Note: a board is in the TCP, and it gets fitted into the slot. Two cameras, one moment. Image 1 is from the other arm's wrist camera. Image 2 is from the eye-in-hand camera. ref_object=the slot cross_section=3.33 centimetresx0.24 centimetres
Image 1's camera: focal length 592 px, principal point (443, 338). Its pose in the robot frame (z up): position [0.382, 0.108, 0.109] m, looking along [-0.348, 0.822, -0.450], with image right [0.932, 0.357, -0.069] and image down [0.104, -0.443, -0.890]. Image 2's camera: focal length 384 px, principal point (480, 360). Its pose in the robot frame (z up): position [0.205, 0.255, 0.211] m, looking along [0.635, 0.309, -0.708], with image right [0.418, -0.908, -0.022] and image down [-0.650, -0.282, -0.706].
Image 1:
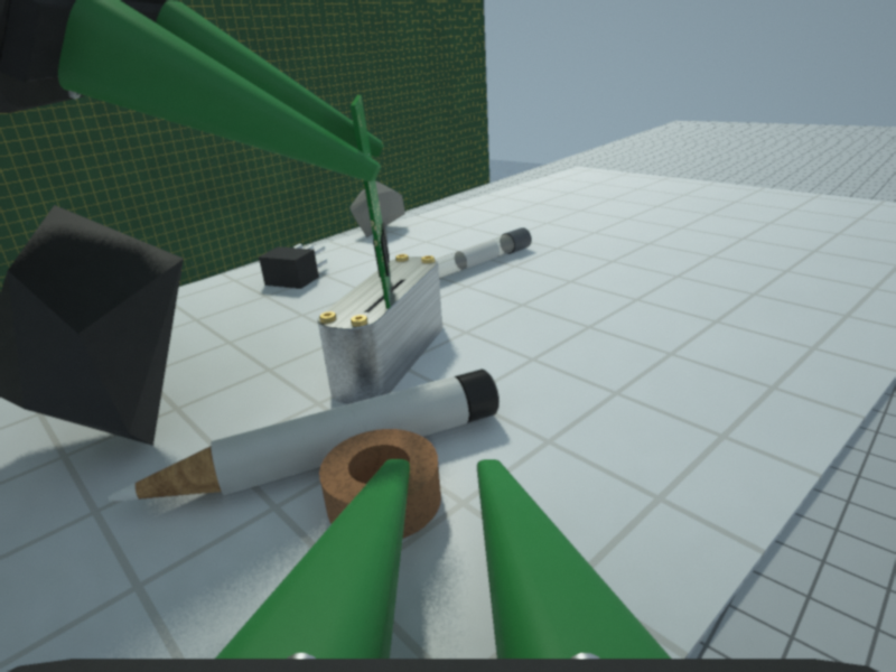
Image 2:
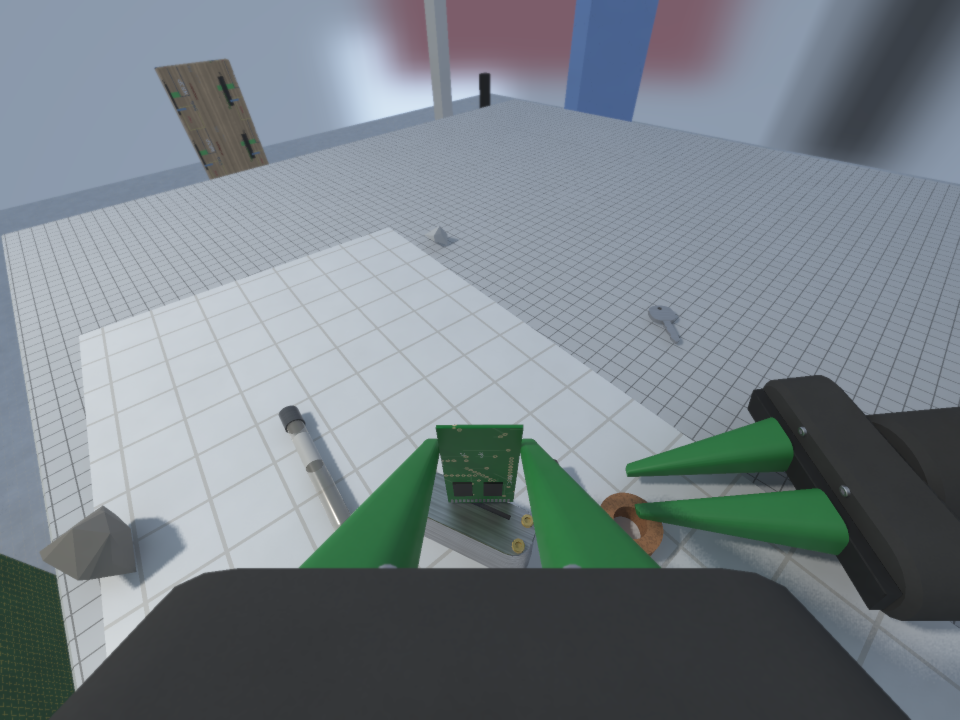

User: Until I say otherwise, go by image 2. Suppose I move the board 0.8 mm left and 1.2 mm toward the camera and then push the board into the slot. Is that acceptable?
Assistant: Not yet. Swing the board's tail end 3° away from the camera, pivoting on its tip. Twist it 25° clockwise, as seen from its tail end. Then make that move, and guide it straight in.

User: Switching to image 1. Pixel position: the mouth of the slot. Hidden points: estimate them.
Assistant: (386, 294)

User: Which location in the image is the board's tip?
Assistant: (388, 291)

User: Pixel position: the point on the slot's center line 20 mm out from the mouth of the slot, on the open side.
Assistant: (380, 245)

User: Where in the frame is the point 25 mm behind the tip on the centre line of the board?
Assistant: (377, 228)

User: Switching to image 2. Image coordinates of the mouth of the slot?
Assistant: (479, 504)

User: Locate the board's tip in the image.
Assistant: (480, 500)

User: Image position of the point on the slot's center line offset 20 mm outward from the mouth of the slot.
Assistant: (478, 485)

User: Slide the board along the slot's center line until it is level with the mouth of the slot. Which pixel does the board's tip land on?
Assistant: (480, 502)

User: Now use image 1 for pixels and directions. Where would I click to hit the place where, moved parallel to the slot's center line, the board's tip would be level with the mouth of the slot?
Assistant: (389, 295)
